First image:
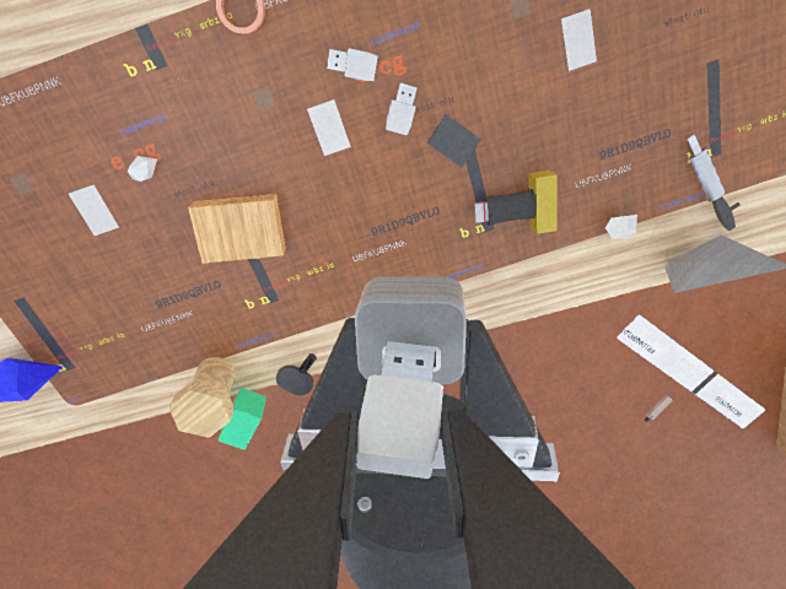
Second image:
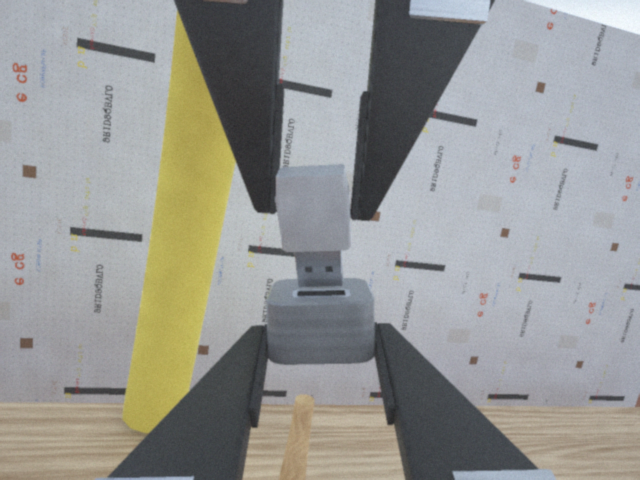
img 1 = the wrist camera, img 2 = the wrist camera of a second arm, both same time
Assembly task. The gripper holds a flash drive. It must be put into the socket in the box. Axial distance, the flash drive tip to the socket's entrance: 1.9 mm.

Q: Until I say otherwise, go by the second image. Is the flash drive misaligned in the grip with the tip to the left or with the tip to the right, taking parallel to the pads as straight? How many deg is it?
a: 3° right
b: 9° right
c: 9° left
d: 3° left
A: b
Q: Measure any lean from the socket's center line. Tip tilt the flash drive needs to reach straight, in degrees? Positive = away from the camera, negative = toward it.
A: -20°
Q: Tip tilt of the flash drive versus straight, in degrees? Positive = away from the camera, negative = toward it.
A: +20°
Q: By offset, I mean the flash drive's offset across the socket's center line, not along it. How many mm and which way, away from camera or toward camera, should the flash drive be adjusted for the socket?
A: 3.9 mm toward the camera.
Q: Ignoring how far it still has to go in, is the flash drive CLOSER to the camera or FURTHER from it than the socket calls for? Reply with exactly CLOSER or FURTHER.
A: FURTHER
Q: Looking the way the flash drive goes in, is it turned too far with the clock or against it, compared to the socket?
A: With it
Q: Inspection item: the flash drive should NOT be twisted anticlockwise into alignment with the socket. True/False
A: False
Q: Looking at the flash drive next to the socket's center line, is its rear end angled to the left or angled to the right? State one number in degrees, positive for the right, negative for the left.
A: -3
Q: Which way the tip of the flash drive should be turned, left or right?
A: It should be turned to the left.
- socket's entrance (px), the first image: (411, 358)
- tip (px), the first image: (410, 349)
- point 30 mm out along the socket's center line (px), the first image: (403, 435)
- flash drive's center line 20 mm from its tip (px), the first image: (401, 417)
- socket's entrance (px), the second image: (321, 293)
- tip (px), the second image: (321, 282)
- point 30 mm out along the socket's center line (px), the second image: (319, 177)
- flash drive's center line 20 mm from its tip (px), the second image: (314, 215)
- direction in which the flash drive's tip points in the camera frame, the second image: [0.08, 0.86, 0.50]
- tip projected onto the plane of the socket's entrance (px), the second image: (321, 289)
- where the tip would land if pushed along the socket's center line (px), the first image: (411, 345)
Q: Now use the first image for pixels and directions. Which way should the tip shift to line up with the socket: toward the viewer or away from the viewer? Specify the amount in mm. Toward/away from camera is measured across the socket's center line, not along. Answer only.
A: 3.9 mm away
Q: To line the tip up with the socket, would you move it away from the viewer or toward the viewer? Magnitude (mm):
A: 3.9 mm away
